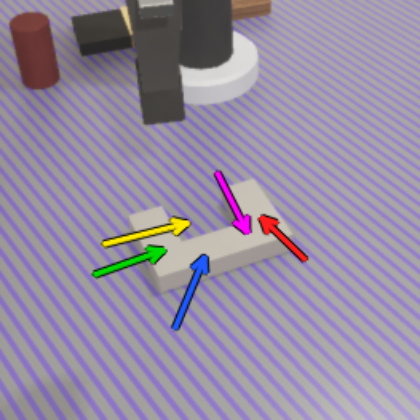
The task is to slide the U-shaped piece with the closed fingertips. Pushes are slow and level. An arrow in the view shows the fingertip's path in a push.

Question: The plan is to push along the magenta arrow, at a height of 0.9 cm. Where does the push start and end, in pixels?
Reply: From (217, 173) to (247, 231)

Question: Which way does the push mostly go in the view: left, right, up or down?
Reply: down

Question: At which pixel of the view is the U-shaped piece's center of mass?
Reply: (212, 237)

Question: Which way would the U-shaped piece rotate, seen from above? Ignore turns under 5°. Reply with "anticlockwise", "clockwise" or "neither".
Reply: clockwise
